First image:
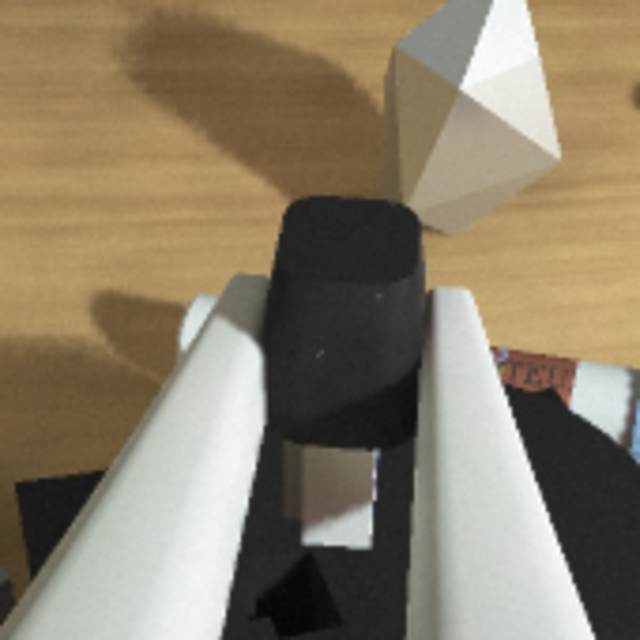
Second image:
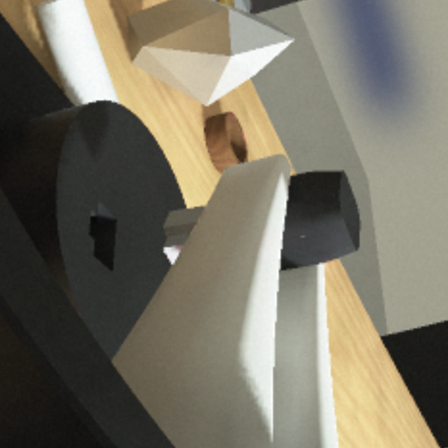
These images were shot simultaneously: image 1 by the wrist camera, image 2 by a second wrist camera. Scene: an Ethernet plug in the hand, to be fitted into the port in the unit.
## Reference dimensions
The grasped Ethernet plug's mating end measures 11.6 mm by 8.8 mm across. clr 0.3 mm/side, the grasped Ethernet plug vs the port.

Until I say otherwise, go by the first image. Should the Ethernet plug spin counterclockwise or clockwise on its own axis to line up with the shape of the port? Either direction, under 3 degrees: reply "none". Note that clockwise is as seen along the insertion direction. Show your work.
Across its leading end, its midline runs from [297, 502] to [384, 509]
Matched to the port, that would run from [299, 514] to [382, 497]
So it's rolled about 23° clockwise
So: Counterclockwise

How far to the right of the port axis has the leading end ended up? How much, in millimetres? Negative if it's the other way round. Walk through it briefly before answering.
Leading end at [341, 505], port at [295, 592]
Gap along the axis ≈ 13.2 mm
Pushed straight in, it lands at [340, 592]
Its miss has a component of 45.1 px right
Scale that way ≈ 9.43 px/mm
Offset = 45.1 / 9.43 = 4.8 mm
So: 4.8

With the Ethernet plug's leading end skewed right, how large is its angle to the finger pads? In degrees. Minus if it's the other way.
-1

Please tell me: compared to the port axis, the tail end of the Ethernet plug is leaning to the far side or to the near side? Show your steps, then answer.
If it were straight, the Ethernet plug would be seen about 46° from end-on
It's seen about 43° from end-on
Its tail end leans 46 - 43 = 3° to the near side, so its leading end points to the far side
So: Near side
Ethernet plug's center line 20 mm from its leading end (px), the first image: [345, 360]
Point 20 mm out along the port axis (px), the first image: [293, 456]
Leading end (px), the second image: [176, 241]
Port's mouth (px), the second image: [105, 236]
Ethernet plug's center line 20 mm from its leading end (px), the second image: [275, 225]
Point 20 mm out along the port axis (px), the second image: [199, 217]
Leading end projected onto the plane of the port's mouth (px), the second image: [117, 253]

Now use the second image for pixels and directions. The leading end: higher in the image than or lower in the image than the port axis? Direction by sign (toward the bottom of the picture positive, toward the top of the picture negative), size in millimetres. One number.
3.6

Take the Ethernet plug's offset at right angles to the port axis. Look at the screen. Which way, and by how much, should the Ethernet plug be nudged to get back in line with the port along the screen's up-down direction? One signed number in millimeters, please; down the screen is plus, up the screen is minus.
-3.6 mm
